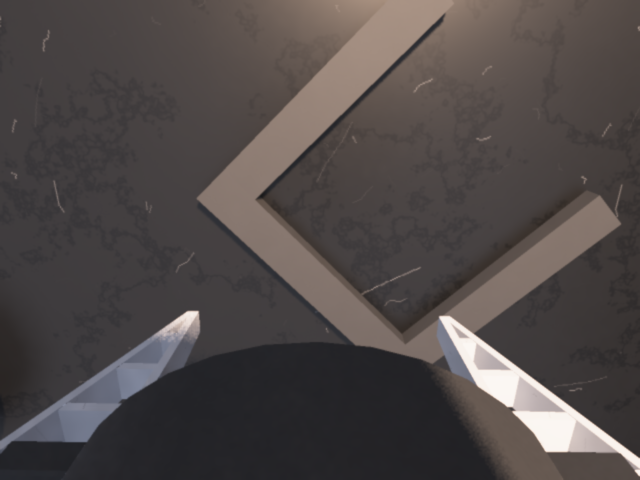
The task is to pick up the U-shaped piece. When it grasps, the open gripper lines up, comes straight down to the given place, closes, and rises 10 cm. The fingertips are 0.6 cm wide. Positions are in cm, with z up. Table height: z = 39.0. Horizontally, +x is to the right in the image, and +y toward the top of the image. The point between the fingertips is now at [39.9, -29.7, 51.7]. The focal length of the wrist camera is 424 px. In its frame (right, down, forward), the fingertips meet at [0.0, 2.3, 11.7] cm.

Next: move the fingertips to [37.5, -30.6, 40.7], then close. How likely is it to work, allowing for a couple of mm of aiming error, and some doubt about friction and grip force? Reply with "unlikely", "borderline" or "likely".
unlikely
